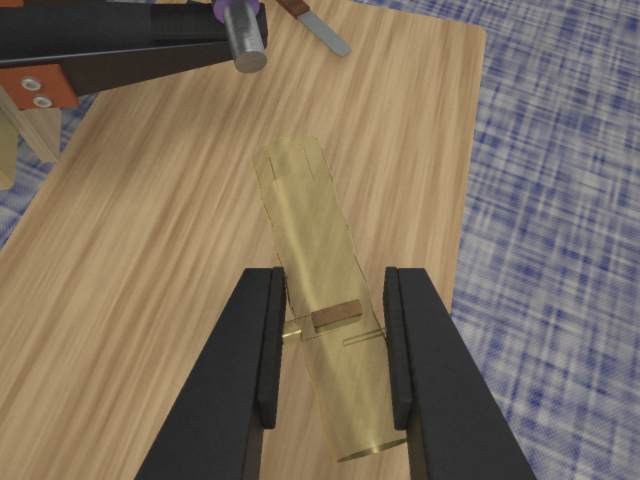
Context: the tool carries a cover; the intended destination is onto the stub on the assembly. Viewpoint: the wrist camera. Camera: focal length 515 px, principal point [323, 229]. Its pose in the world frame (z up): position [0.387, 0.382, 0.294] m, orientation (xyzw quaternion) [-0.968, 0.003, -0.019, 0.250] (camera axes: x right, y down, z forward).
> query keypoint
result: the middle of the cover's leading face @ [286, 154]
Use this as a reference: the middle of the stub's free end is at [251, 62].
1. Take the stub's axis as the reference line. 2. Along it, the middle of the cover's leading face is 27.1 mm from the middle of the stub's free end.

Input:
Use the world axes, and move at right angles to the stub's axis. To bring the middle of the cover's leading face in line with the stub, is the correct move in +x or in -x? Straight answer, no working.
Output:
-x

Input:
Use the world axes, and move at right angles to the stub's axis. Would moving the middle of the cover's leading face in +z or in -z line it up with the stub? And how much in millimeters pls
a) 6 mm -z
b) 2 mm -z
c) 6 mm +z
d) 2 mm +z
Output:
d

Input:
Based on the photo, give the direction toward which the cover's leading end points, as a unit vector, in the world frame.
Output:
[-0.27, 0.95, 0.14]

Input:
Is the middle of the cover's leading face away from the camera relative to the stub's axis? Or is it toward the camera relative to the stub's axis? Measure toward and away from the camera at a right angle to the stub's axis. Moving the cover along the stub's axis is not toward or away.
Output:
Away

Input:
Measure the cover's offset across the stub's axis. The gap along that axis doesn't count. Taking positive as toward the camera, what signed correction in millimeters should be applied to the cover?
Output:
+2 mm

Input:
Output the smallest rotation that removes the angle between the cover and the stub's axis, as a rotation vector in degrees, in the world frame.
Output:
[0, 0, -1]

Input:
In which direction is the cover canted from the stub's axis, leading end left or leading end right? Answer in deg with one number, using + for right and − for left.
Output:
-1

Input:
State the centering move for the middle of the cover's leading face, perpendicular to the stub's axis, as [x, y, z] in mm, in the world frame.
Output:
[-2.8, -1.0, 1.8]

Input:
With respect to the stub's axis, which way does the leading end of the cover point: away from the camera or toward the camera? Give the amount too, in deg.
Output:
0 degrees
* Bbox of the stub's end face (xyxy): [234, 51, 267, 73]
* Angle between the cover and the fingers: 32 degrees
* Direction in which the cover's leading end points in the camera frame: [-0.28, -0.90, 0.33]
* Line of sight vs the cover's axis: 61 degrees
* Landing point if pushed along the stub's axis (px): [262, 65]
